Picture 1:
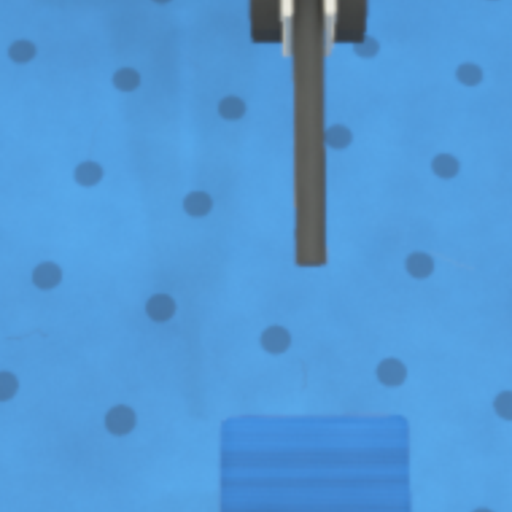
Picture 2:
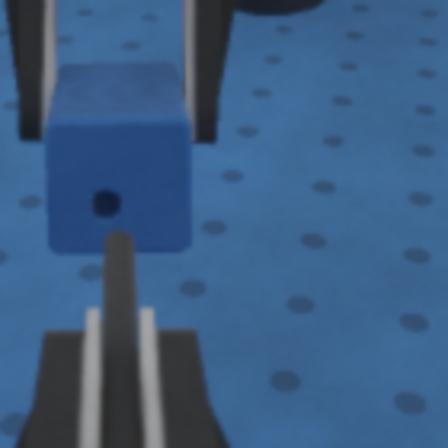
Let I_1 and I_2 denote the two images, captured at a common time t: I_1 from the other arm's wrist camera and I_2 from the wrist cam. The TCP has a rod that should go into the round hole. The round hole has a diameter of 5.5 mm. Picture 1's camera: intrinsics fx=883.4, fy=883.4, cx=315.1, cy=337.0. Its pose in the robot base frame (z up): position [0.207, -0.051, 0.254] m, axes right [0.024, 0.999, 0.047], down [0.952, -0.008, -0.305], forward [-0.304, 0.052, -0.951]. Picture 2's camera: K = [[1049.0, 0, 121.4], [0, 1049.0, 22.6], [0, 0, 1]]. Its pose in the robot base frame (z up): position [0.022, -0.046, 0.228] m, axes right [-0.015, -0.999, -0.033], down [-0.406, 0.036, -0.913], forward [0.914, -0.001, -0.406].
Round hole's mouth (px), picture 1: (327, 415)
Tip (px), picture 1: (311, 264)
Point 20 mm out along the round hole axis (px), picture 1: (325, 284)
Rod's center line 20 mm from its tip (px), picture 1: (309, 134)
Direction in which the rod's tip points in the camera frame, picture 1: [0.01, 1.00, -0.08]
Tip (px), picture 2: (119, 245)
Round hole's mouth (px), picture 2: (105, 205)
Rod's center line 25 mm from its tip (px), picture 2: (120, 319)
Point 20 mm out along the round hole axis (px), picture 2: (104, 250)
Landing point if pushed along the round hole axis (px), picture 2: (118, 194)
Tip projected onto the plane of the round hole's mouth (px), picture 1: (312, 415)

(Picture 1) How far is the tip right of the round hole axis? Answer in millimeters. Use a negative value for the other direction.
-2.2

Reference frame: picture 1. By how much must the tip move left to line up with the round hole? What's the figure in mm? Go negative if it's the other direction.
-2.2

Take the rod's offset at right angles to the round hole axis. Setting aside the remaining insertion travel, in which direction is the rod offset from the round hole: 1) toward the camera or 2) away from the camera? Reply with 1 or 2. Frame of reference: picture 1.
1

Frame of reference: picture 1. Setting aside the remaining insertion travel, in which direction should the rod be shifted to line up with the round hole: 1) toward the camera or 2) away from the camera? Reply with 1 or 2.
2
